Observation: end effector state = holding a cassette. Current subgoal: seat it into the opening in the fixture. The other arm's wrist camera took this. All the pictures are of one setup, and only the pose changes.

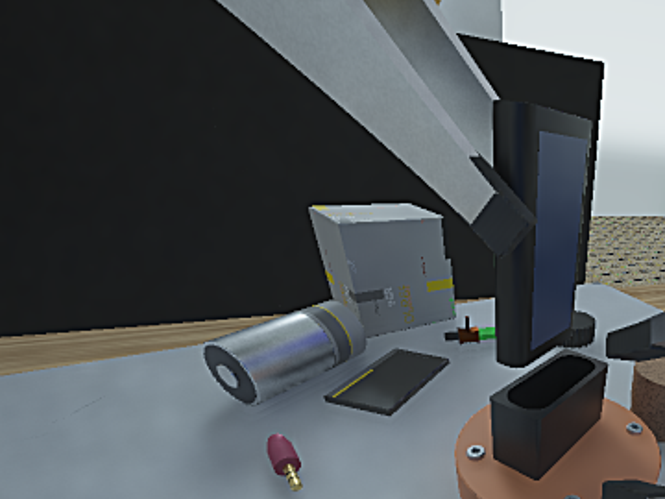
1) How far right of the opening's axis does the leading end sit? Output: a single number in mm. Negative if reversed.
-7
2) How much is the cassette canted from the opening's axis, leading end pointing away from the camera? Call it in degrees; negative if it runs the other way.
-2

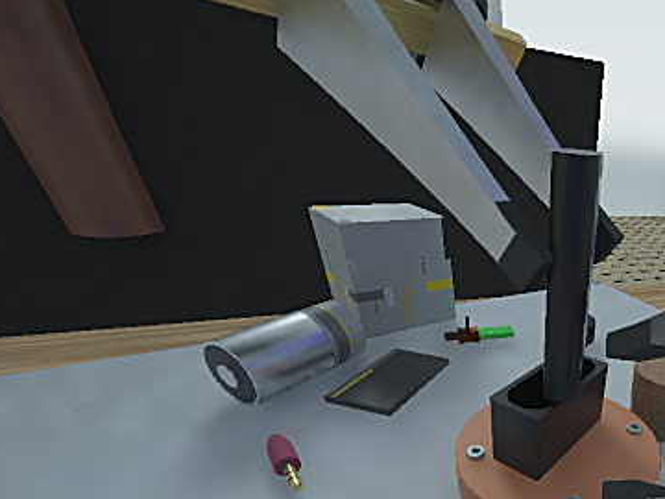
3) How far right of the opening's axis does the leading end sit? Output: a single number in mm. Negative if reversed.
4
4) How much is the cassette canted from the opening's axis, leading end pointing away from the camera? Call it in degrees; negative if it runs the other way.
0

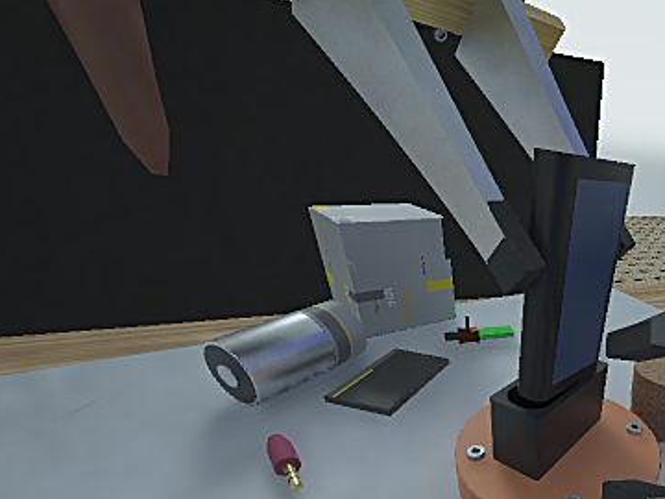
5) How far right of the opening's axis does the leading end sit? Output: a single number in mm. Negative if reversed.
2
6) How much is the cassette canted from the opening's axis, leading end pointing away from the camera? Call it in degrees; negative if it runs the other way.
-2

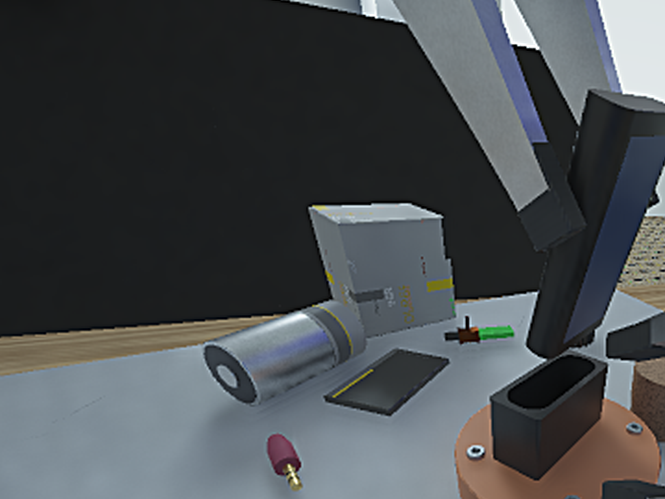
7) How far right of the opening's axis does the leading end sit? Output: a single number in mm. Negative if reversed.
3
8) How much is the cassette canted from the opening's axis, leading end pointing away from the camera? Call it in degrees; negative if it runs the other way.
11

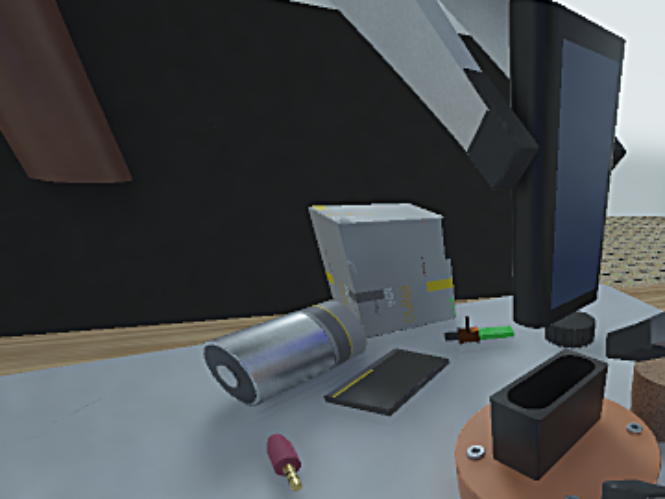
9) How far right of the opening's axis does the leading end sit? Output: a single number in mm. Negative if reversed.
0
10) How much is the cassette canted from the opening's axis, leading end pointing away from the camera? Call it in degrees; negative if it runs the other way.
0

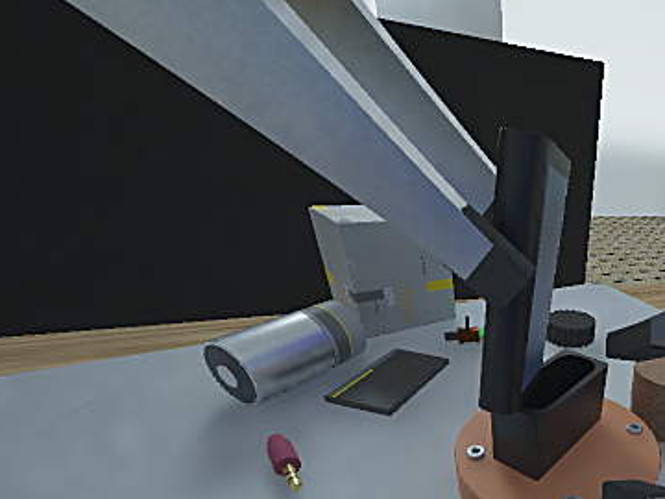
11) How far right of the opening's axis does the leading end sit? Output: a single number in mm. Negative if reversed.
-14
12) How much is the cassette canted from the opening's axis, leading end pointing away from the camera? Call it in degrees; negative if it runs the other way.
-9

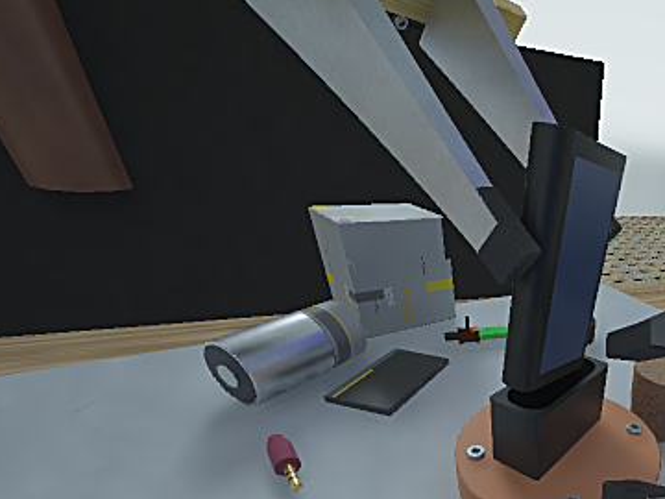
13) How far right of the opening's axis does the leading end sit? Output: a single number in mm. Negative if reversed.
-3
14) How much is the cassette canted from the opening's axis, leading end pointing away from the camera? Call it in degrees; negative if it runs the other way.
-6

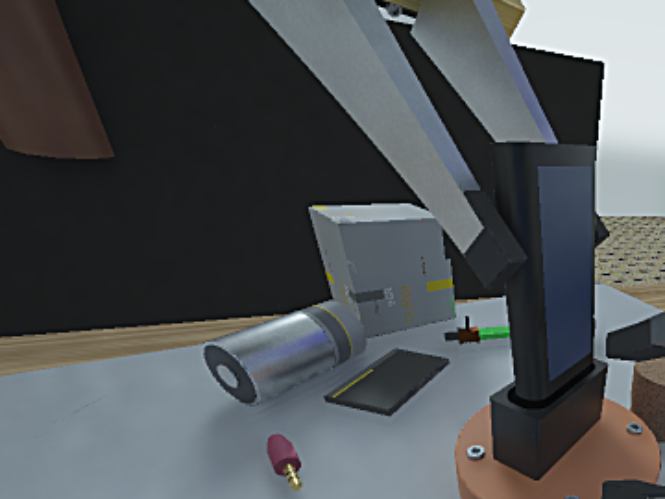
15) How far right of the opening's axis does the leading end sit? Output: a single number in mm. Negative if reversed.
1
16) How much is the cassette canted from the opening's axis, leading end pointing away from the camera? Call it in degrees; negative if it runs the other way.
-3
